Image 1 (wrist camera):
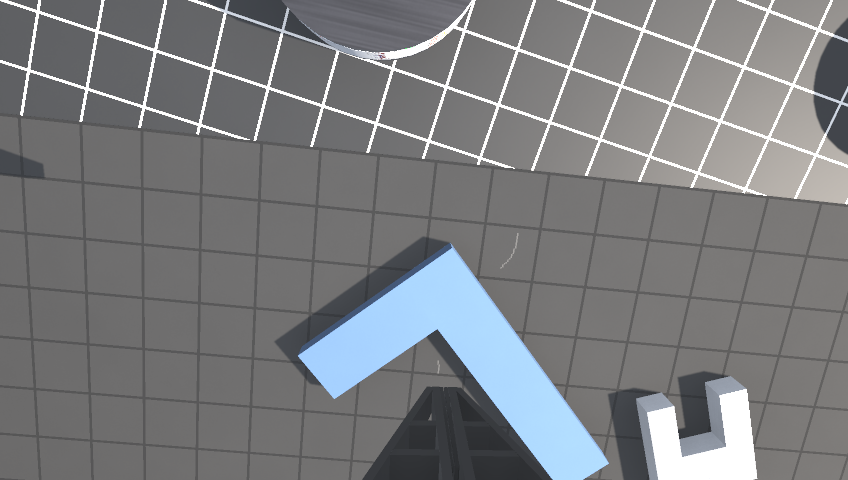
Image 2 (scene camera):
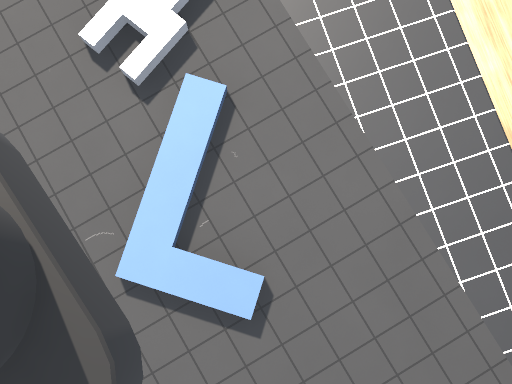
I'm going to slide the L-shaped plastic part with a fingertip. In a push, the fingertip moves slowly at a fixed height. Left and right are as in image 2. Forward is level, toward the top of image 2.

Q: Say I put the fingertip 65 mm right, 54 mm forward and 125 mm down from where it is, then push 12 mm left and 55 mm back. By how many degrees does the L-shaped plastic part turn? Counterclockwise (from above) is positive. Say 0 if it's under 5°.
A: -11
